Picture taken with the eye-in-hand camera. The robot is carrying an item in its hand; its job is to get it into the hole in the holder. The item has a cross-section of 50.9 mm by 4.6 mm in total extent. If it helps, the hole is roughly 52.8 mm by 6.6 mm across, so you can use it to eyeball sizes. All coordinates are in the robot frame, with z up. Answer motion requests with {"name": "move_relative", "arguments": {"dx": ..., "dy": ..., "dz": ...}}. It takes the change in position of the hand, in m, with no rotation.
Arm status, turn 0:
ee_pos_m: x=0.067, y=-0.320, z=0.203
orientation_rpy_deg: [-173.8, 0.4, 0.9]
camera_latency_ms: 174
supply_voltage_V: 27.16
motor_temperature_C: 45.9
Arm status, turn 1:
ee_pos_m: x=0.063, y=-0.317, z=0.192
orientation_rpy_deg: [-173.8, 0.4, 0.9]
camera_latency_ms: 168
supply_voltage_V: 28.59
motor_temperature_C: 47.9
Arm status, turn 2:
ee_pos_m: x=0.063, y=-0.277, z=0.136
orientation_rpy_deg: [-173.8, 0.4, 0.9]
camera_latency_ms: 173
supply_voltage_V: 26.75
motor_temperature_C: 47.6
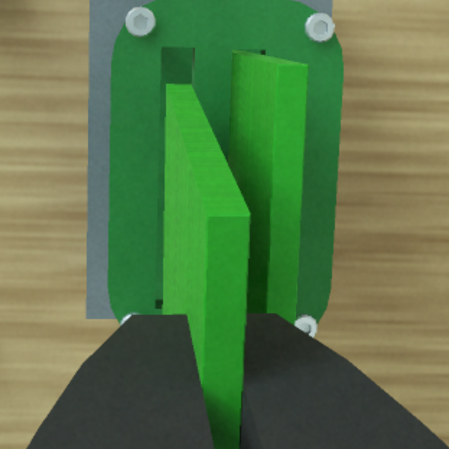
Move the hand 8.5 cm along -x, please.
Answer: {"name": "move_relative", "arguments": {"dx": -0.085, "dy": 0.000, "dz": 0.000}}
